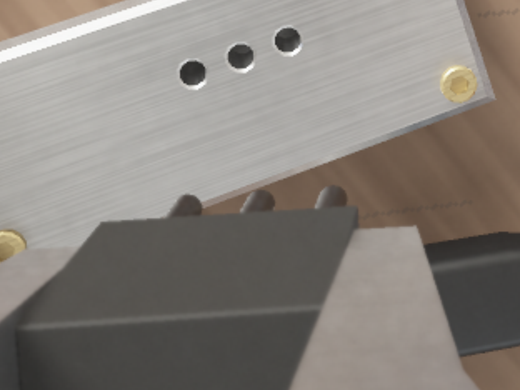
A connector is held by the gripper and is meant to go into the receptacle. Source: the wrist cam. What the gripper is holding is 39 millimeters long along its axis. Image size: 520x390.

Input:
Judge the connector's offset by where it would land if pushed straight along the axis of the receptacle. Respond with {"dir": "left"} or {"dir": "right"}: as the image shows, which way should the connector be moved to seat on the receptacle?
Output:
{"dir": "left"}

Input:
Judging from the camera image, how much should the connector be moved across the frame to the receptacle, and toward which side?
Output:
3.3 mm toward the left

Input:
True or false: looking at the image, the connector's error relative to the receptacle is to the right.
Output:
True

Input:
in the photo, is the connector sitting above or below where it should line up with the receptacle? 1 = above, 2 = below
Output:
2

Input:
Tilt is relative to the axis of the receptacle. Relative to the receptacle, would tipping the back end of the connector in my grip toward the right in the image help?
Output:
Yes

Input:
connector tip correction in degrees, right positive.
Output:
-10

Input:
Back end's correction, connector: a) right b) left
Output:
a

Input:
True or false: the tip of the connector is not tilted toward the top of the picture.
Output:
False

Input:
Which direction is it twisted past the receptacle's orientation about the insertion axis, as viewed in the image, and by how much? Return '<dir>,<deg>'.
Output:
clockwise,15
